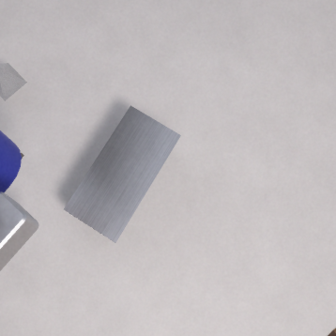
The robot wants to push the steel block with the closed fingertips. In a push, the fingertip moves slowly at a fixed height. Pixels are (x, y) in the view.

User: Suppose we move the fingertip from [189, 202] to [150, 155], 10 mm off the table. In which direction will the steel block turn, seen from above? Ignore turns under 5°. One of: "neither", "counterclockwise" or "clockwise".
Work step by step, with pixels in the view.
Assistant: In the view, it goes mostly up.
The center of mass is at [122, 175].
The push's line passes right of the center of mass.
Pushing up, right of the center of mass, turns it counterclockwise.
Answer: counterclockwise
